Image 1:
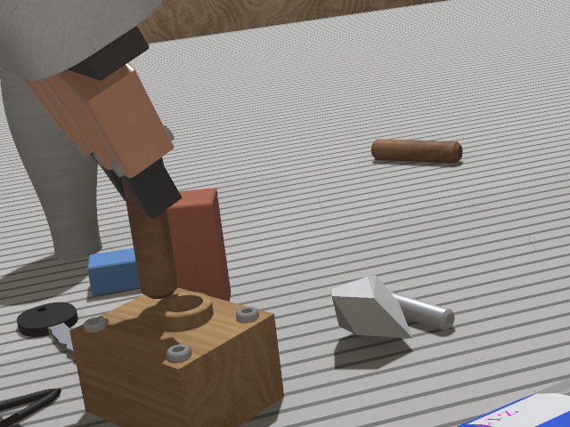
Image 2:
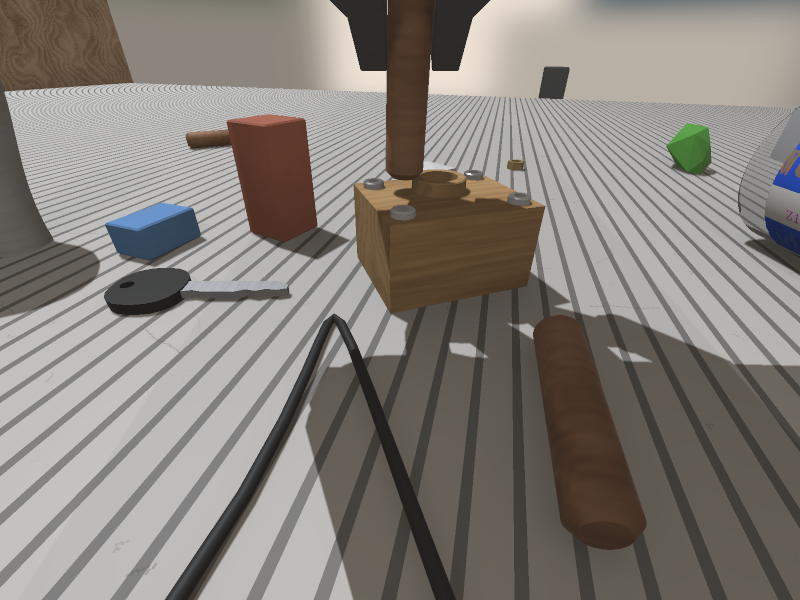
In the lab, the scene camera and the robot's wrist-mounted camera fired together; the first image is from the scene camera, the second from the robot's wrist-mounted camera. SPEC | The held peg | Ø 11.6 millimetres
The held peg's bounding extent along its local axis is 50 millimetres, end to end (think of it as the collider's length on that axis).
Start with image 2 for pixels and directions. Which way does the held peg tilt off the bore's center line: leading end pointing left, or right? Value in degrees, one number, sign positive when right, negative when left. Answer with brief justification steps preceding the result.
Leading end at [404, 176]
30 mm back along its center line: [408, 63]
If it were straight, that would be at [406, 63]
The difference has a component of 2.5 px right
At about 3.73 px/mm, that's 2.5 / 3.73 = 0.7 mm
Its upper end leans asin(0.7 / 30) = 1° that way, so its leading end points left
So: -1
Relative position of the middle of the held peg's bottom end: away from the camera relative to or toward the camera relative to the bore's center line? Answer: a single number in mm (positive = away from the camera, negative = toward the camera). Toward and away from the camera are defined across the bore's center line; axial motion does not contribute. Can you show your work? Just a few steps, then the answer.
Image 2: leading end at [404, 176], bore at [439, 175]
Image 1: leading end at [160, 293], bore at [182, 303]
Let g be the gap along the axis, d the offset away from image 2's camera, and s the offset to the right in image 2
s ≈ -11.1 mm
In image 2 it looks -0.7 mm out along the axis: 0.97 g + 0.26 d + 0.01 s = -0.7
In image 1 it looks -6.2 mm across the axis (right is positive): 0.96 d + 0.28 s = -6.2
Solving: g = 0.3 mm, d = -3.2 mm
So: -3.2
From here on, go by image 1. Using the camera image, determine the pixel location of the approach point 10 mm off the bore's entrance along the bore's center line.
[177, 272]
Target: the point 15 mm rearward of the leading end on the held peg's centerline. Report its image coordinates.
[153, 248]
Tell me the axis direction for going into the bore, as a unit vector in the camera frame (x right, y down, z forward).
[0.11, 0.94, 0.32]
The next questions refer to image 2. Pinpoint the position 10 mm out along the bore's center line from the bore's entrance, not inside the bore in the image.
[441, 142]
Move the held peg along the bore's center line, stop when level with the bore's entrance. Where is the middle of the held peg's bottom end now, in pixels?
[403, 177]
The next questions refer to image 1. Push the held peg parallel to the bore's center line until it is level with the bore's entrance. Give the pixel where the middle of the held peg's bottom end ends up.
[160, 294]
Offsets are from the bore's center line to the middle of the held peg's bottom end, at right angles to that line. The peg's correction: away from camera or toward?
Toward the camera.
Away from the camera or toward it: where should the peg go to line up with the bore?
Toward it
